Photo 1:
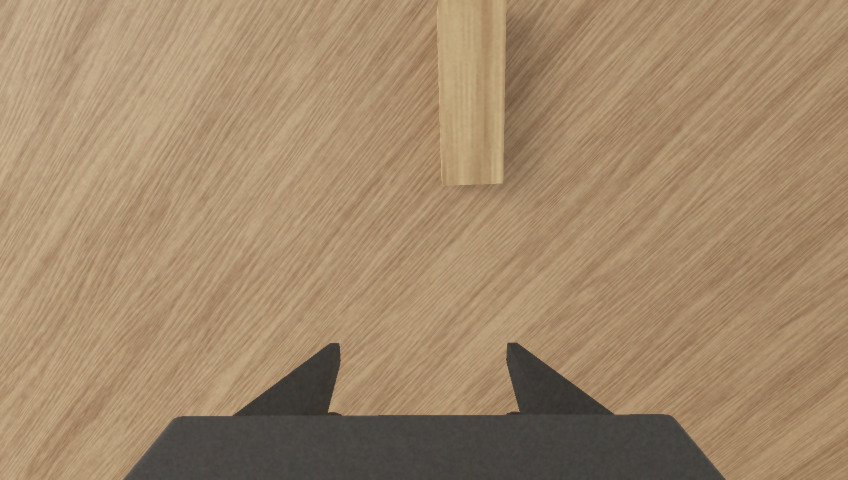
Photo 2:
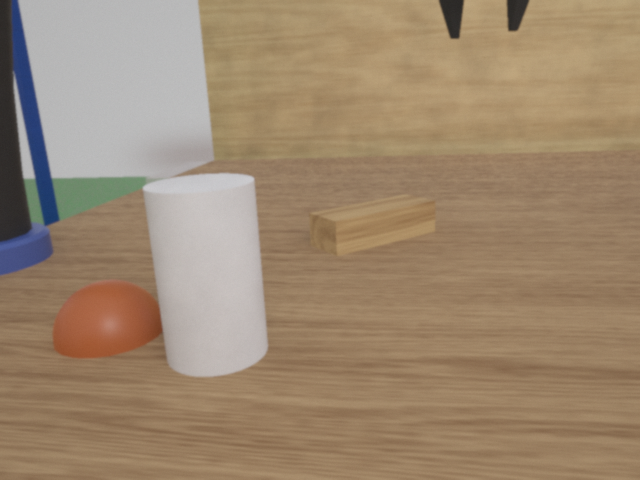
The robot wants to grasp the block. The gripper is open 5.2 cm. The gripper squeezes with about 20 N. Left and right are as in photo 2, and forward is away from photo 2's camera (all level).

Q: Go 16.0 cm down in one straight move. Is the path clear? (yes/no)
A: no
